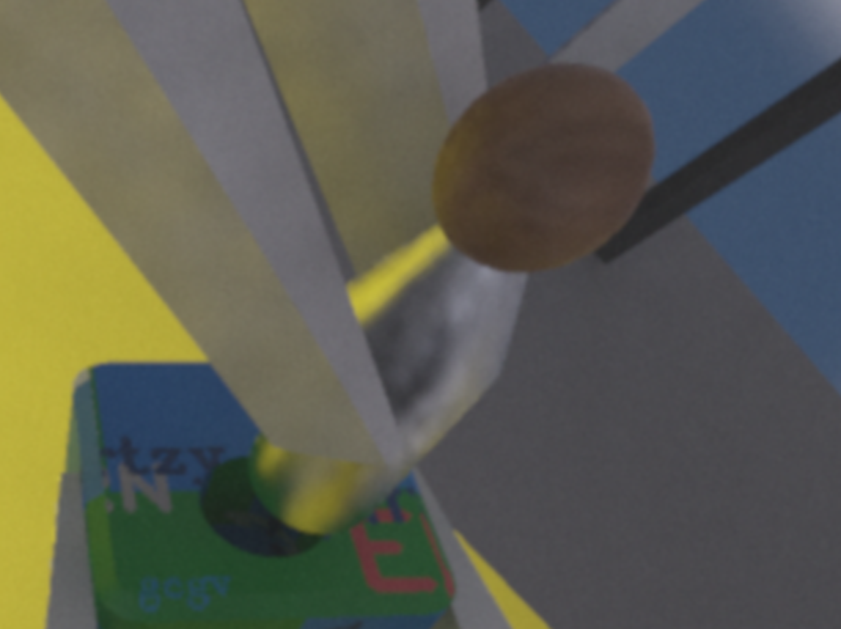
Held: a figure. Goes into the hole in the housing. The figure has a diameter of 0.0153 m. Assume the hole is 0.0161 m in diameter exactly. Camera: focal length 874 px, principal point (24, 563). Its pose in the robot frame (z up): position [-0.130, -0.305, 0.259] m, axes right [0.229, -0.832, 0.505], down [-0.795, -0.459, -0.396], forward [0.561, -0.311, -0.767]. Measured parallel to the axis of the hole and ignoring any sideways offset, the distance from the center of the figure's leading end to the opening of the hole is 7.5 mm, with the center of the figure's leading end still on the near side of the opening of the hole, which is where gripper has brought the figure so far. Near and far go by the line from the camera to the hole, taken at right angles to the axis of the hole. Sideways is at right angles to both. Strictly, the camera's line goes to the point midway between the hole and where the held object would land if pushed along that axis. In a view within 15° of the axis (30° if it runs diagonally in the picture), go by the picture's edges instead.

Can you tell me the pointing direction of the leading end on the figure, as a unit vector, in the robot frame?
[0.14, -0.40, -0.90]

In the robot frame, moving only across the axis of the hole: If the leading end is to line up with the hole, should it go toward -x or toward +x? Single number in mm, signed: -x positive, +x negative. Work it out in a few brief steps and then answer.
Move to the right ≈ -3.7 mm, along [-0.24, -0.85, 0.48]
Move away from the viewer ≈ 0.2 mm, along [0.97, -0.21, 0.11]
x: -3.7 × -0.24 + 0.2 × 0.97 = 1.1 mm
Final answer: -1.1

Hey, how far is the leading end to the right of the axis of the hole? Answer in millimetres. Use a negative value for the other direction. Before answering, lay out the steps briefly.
Leading end at (311, 476), hole at (264, 504)
Gap along the axis ≈ 7.5 mm
Pushed straight in, it lands at (293, 516)
Its miss has a component of 31.2 px to the right
Scale that way ≈ 8.42 px/mm
Offset = 31.2 / 8.42 = 3.7 mm
Final answer: 3.7

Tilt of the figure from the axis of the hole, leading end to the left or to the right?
Left

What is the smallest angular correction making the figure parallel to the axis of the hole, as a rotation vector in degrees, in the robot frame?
[-5, 7, -4]

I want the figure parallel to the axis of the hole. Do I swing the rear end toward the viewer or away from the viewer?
Away

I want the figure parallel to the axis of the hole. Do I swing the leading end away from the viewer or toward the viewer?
Toward

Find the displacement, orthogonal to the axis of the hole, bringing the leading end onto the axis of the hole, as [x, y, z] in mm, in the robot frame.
[1.1, 3.1, -1.7]
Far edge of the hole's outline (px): (284, 461)
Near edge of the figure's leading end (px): (290, 524)
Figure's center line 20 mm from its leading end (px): (393, 366)
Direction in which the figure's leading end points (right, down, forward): [-0.09, 0.43, 0.90]
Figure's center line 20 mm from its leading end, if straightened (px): (374, 340)
